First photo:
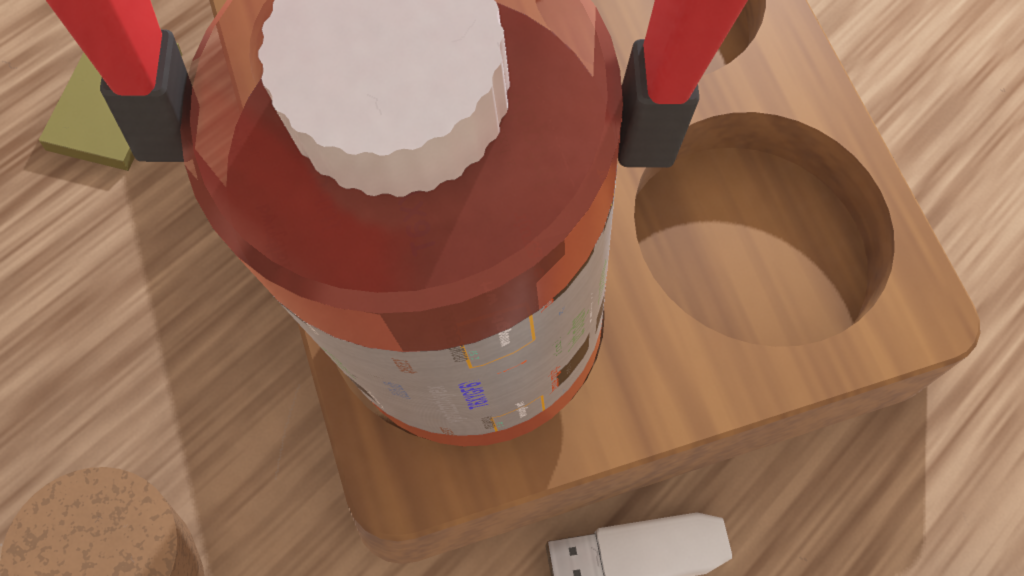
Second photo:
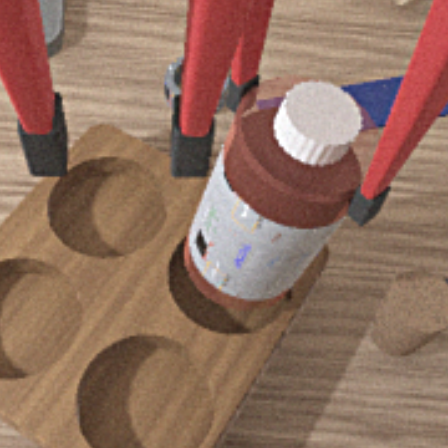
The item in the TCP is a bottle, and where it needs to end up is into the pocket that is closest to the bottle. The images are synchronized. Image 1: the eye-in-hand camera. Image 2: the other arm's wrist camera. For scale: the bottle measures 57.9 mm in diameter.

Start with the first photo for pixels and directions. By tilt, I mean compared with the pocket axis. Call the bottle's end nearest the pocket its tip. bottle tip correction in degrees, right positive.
-7

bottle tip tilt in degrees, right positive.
7

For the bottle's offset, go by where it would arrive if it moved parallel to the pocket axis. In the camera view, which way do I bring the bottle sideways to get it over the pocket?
To the left

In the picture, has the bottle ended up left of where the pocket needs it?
No

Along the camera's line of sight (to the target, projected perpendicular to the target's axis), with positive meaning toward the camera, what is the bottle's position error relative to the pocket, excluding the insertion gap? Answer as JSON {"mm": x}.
{"mm": 6}

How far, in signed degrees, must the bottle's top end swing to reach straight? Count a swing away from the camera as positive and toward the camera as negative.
+6°

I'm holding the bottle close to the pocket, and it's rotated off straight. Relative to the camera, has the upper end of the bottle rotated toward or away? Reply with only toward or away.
toward

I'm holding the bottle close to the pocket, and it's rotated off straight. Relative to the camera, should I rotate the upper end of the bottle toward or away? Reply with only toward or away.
away
